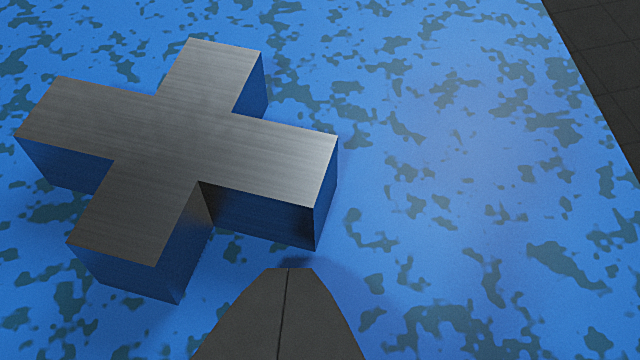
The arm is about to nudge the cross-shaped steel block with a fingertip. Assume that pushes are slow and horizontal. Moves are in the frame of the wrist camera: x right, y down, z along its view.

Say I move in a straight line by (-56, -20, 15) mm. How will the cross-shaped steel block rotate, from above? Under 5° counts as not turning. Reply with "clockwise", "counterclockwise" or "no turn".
clockwise

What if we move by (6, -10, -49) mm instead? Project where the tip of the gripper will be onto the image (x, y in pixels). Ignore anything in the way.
(305, 271)
